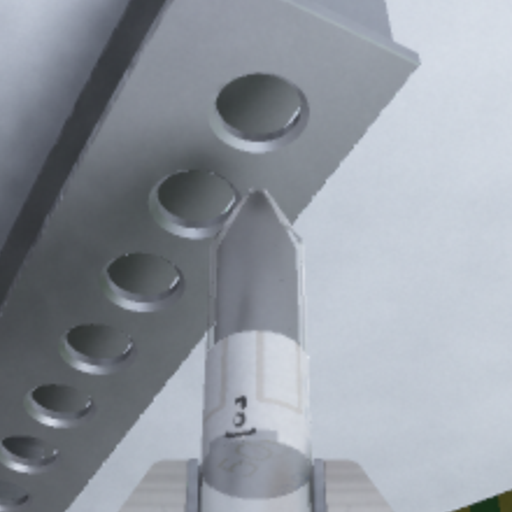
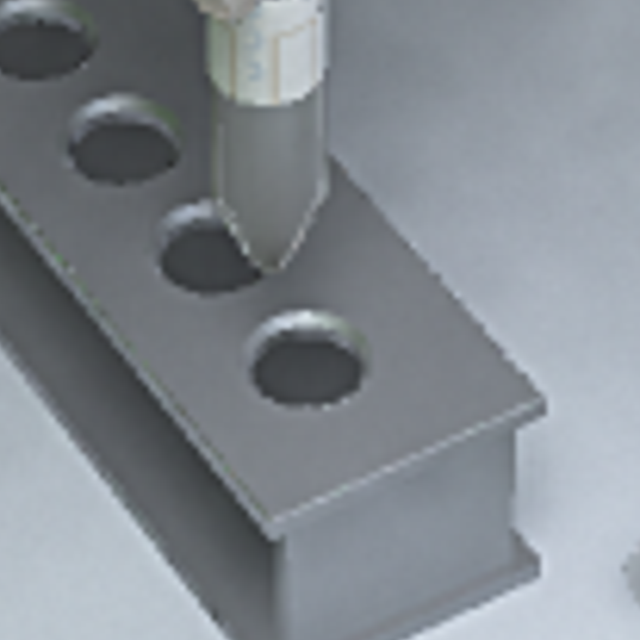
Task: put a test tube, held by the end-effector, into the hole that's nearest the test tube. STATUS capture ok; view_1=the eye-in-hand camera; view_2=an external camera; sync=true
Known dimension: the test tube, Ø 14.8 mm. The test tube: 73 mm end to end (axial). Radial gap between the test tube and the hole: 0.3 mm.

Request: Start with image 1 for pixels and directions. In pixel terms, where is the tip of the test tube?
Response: (257, 195)
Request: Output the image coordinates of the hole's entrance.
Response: (258, 113)
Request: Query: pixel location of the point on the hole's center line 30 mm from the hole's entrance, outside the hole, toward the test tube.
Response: (258, 232)
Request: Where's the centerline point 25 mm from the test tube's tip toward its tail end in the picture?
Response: (256, 305)
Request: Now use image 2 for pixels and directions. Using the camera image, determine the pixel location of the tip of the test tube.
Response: (269, 264)
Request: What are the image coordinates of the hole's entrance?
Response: (306, 359)
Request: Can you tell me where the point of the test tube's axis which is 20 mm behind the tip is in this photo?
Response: (267, 156)
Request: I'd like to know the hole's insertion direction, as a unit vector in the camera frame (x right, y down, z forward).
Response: [0.05, 0.70, 0.71]
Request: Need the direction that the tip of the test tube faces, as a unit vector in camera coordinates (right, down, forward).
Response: [0.04, 0.70, 0.71]
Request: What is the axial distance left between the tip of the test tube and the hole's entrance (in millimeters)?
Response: 15.3
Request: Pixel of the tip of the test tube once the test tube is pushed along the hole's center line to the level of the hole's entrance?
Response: (271, 344)
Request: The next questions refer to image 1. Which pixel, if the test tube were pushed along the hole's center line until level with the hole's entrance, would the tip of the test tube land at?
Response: (257, 137)
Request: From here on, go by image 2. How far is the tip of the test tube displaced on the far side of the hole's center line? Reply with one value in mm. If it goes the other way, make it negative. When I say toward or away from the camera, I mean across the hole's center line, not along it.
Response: +3.0
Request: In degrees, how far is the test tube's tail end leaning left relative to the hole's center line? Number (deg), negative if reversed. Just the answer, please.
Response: -0.5
